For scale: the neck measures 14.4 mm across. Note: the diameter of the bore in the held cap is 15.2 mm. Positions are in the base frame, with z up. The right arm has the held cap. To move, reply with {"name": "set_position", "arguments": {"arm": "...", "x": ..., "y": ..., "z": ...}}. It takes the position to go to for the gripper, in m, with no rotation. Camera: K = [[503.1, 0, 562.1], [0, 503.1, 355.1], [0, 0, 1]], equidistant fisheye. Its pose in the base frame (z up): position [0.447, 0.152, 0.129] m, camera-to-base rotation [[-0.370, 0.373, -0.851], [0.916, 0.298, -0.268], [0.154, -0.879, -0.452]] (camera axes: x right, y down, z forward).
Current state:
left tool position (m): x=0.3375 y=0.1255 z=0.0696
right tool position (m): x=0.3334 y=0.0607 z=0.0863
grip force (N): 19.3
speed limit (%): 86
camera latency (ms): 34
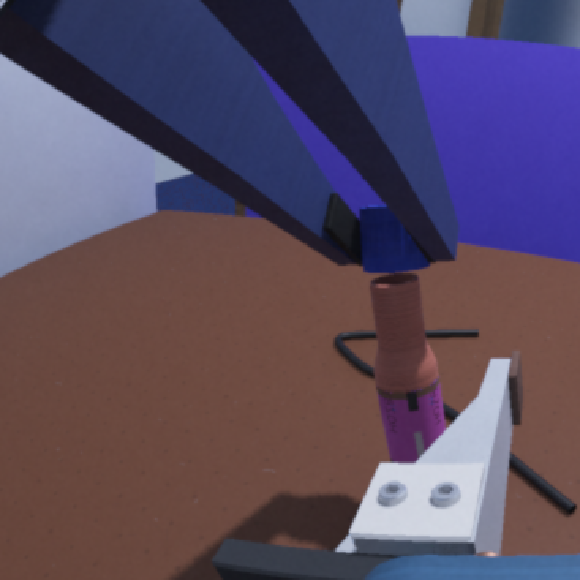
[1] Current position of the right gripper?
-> x=0.3334 y=0.0607 z=0.0863
